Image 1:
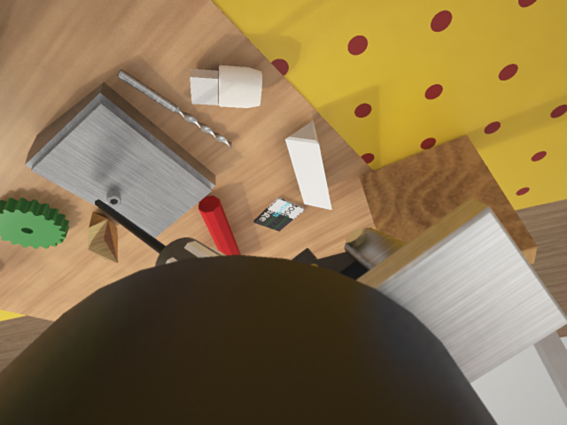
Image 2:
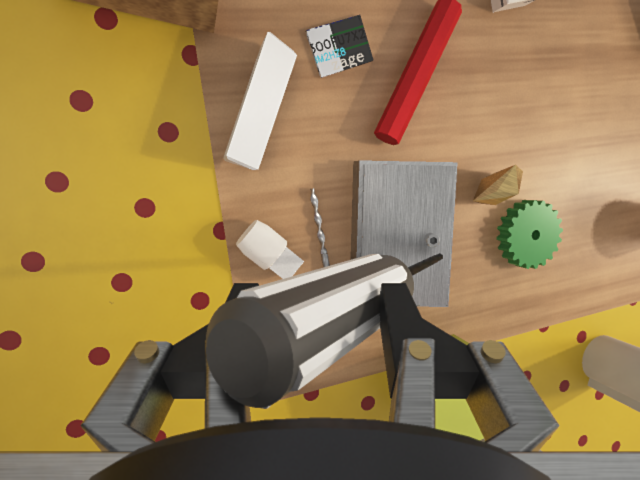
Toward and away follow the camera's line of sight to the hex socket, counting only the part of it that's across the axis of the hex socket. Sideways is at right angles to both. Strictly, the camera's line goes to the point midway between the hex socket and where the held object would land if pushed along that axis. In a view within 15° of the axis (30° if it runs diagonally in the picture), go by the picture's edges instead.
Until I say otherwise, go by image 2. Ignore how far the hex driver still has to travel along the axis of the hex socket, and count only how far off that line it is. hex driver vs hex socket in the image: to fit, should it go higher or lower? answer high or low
high
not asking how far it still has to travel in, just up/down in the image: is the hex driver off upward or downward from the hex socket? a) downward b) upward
a
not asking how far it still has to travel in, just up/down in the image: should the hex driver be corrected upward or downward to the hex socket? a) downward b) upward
b
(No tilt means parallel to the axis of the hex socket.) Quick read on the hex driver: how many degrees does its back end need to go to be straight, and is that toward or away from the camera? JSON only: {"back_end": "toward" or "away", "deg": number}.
{"back_end": "away", "deg": 26.9}
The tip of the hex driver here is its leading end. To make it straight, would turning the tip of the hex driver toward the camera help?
Yes
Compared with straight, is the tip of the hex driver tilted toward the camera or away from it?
The tip is tilted 26.9° away from the camera.
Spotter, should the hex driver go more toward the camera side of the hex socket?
Yes
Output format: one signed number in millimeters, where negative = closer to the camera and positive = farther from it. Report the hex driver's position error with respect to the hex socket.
5.6
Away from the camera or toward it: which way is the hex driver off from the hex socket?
away
